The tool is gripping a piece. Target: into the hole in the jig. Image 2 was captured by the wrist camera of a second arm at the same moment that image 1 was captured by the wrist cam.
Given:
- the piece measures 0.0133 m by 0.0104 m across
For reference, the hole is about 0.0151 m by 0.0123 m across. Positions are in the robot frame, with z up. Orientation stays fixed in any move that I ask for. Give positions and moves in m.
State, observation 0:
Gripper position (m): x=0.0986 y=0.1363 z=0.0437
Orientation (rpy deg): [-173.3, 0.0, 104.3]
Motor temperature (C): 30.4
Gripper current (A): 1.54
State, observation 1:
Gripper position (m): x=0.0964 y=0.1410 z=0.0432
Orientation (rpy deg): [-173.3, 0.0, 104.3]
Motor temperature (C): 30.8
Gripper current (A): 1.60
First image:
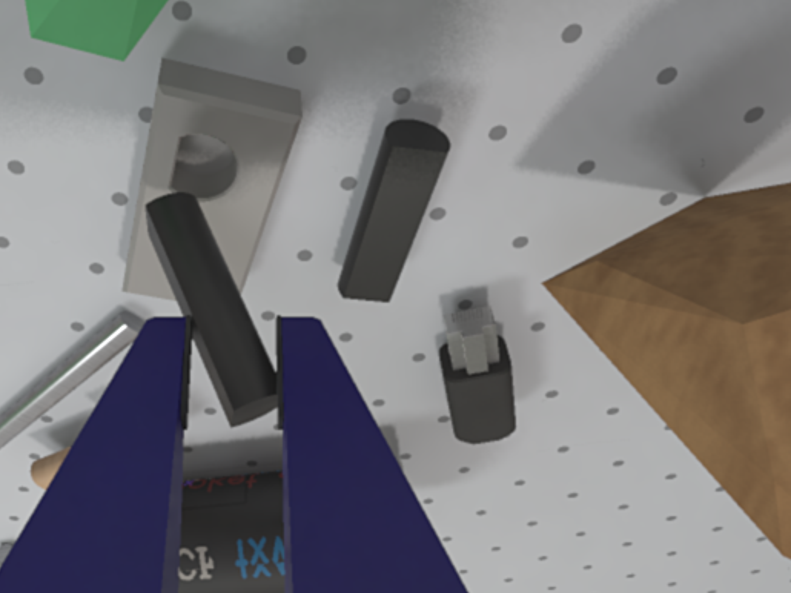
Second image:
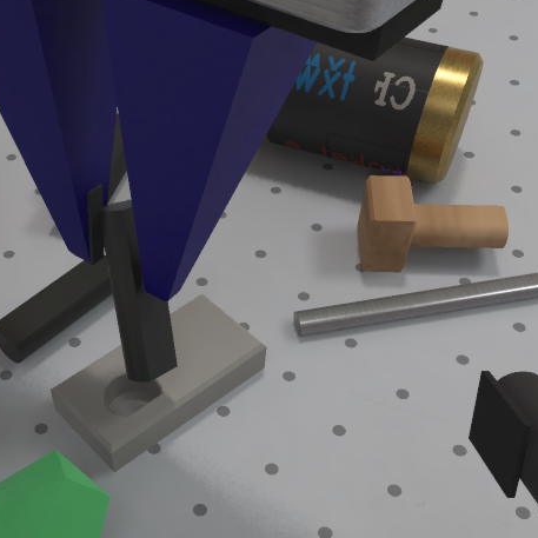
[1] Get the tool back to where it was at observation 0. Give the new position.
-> x=0.0986 y=0.1363 z=0.0437
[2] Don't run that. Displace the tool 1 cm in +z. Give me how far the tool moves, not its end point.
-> x=0.0000 y=0.0000 z=0.0100
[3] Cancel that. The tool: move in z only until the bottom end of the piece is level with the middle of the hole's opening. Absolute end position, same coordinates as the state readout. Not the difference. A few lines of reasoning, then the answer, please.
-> Now at x=0.0964 y=0.1410 z=0.0432
Move by x=0.0000 y=0.0000 z=-0.0115
x: 0.0964 + 0.0000 = 0.0964
y: 0.1410 + 0.0000 = 0.1410
z: 0.0432 - 0.0115 = 0.0317
Final answer: x=0.0964 y=0.1410 z=0.0317
